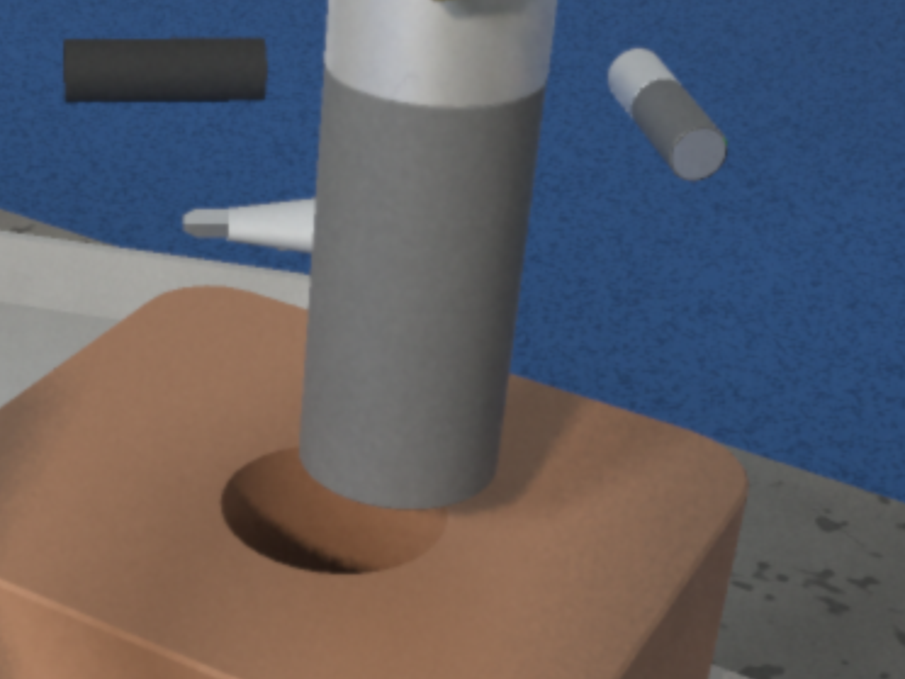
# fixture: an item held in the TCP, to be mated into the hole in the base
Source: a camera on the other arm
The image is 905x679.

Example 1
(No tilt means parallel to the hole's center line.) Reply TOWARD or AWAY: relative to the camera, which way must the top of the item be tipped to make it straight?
TOWARD

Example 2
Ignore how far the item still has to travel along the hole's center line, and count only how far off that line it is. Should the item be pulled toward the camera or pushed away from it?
pushed

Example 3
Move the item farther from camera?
Yes

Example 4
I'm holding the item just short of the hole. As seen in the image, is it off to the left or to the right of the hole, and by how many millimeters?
To the right, 4.4 mm
